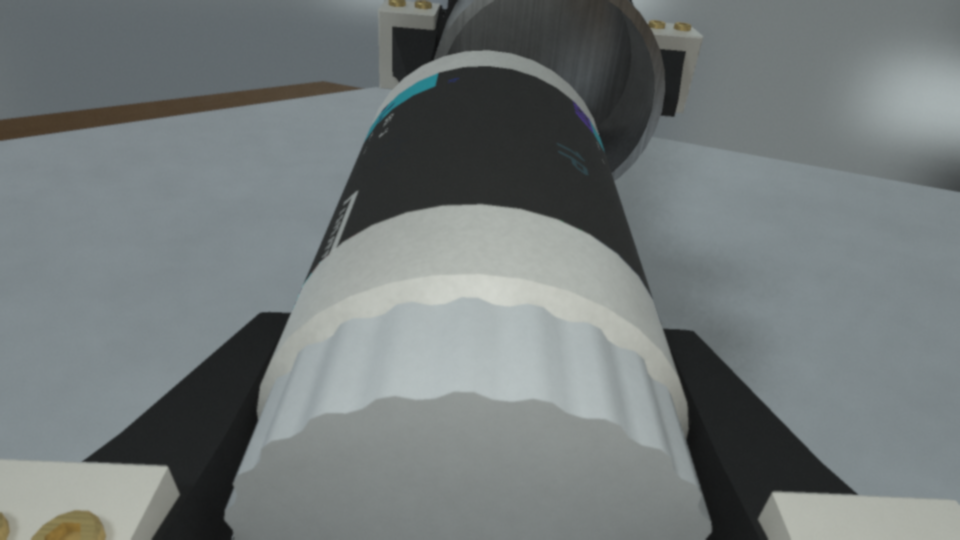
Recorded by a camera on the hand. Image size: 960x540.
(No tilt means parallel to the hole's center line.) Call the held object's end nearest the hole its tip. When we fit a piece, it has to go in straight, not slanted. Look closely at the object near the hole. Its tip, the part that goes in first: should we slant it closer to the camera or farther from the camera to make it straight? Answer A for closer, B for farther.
B
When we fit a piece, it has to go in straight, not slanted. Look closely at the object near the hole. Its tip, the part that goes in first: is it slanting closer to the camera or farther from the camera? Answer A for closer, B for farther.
A
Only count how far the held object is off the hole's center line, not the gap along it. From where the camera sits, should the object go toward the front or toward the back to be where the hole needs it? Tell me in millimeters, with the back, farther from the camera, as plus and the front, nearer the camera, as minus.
-4.8 mm
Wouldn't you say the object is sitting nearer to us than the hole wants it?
No
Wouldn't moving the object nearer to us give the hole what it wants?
Yes
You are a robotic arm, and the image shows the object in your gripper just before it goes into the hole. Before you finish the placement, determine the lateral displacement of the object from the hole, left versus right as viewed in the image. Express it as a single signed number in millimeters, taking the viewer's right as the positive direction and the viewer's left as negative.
-15.2 mm
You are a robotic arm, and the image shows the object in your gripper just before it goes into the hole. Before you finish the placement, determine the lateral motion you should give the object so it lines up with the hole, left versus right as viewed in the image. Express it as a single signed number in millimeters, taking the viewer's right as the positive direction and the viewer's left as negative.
+15.2 mm
